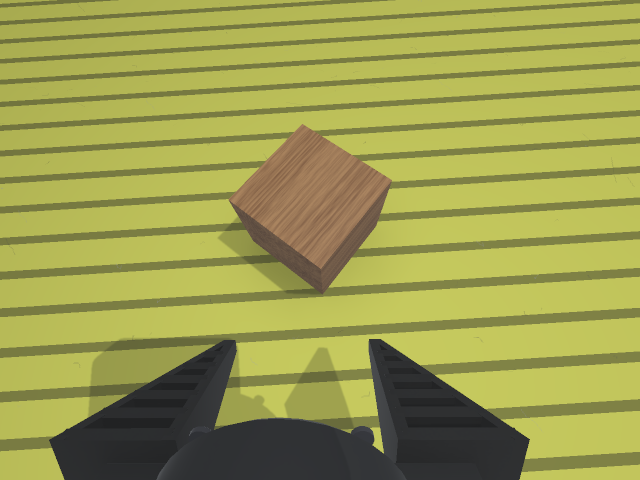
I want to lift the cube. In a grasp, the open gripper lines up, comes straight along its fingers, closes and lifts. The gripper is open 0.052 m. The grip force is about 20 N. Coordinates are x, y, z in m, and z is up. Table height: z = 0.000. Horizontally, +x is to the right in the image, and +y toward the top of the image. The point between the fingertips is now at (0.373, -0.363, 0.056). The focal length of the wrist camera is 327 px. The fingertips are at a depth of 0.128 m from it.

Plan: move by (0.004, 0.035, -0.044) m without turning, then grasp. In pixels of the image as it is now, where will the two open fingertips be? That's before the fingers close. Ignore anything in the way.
(269, 283) and (363, 282)

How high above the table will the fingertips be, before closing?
0.012 m

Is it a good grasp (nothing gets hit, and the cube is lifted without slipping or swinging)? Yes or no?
No
